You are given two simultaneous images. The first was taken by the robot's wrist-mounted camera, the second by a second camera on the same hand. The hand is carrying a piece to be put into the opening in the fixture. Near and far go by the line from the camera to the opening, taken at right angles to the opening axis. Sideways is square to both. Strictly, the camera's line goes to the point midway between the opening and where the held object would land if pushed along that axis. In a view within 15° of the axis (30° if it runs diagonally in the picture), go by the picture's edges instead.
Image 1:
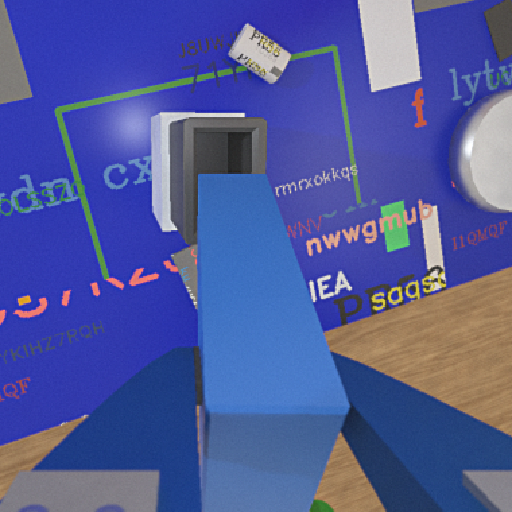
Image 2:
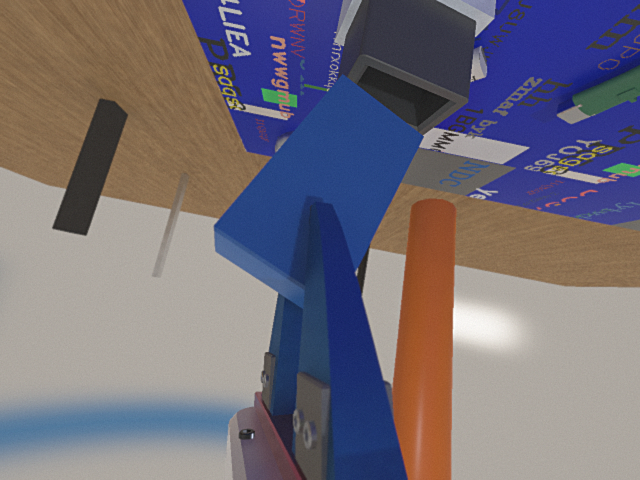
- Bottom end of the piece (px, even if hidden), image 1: (228, 220)
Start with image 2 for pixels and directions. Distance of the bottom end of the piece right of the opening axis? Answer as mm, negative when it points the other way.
-10
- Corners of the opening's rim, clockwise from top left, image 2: (367, 69), (449, 104), (416, 130), (345, 103)
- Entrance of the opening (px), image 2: (395, 103)
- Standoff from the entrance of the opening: 18 mm
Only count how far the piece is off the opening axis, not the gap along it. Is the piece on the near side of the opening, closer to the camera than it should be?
Yes
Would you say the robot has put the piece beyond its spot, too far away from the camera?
No
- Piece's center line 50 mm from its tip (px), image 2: (316, 206)
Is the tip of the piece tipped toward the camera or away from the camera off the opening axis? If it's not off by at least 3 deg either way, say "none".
Away
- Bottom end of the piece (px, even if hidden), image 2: (370, 124)
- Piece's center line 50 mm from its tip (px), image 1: (245, 332)
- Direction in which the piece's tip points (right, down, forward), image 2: [0.47, -0.77, 0.43]
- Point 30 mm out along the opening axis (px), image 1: (251, 192)
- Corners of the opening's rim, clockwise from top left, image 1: (197, 132), (253, 131), (252, 227), (198, 230)
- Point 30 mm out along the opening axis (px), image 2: (386, 161)
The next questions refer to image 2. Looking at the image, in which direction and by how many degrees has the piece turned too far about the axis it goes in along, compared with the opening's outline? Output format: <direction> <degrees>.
counterclockwise 2
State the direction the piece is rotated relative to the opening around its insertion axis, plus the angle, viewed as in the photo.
counterclockwise, 2°
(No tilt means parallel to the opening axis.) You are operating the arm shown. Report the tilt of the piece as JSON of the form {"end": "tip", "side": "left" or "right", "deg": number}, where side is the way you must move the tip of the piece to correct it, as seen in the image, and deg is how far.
{"end": "tip", "side": "left", "deg": 16}
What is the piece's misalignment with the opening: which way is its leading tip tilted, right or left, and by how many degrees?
Right, 16 degrees
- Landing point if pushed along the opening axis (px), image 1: (216, 210)
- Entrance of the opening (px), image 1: (226, 181)
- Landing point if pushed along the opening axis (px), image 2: (376, 88)
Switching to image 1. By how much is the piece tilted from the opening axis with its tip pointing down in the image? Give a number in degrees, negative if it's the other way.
-25
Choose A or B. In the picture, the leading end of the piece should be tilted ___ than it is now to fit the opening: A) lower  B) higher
A
